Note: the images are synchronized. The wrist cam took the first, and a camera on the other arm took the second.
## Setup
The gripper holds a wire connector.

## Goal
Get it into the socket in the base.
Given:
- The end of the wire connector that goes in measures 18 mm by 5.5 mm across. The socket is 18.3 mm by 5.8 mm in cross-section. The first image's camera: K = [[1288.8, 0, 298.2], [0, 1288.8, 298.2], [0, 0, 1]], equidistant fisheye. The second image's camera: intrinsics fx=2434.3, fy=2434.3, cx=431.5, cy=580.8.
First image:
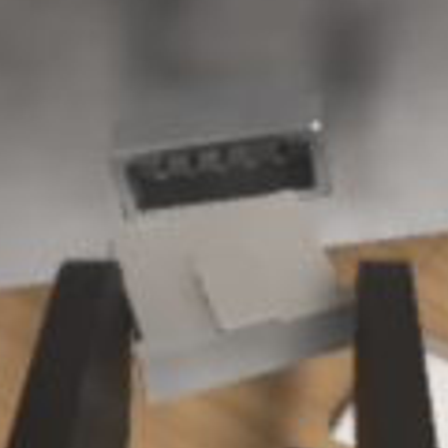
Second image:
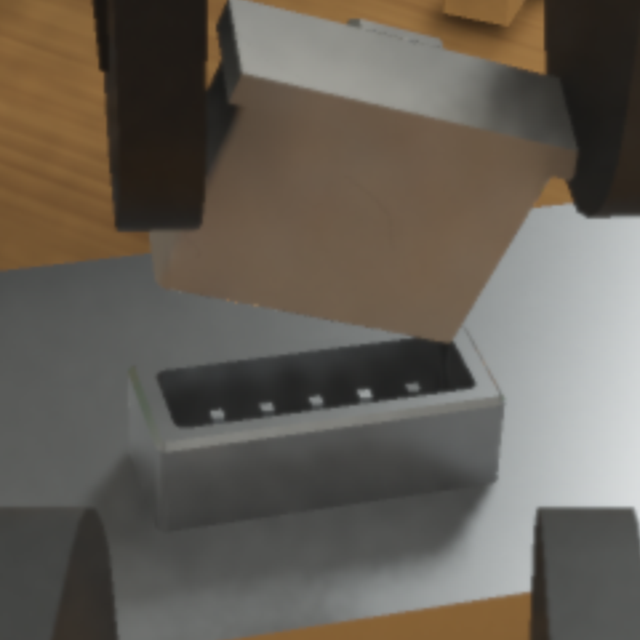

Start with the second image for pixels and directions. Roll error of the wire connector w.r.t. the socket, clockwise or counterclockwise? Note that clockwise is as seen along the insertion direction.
clockwise
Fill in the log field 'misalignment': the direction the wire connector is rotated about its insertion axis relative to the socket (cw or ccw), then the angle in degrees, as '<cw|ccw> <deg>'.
cw 5.6
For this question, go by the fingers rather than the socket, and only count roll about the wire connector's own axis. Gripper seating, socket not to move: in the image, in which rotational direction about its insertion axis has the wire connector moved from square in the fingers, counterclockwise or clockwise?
Counterclockwise
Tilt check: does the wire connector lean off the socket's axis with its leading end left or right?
left
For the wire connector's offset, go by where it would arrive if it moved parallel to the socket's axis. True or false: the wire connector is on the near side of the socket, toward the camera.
True
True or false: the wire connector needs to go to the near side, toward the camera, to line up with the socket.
False
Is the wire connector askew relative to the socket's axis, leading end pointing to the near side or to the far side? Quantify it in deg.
far side, 7.5°
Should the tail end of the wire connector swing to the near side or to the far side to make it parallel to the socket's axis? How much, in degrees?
far side, 7.5°
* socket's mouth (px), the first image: (220, 176)
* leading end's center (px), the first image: (203, 231)
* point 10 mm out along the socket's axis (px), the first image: (214, 234)
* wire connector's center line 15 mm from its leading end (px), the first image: (251, 347)
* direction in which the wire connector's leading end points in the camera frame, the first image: [-0.32, -0.70, 0.64]
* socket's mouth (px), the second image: (316, 379)
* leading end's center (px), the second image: (301, 284)
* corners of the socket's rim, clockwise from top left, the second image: (153, 371), (449, 332), (479, 388), (175, 429)
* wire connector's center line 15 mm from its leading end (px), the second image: (406, 85)
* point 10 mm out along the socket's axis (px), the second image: (322, 235)
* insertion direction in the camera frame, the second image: [-0.06, 0.76, 0.65]
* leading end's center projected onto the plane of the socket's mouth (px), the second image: (297, 393)
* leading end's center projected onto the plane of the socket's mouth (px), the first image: (207, 187)
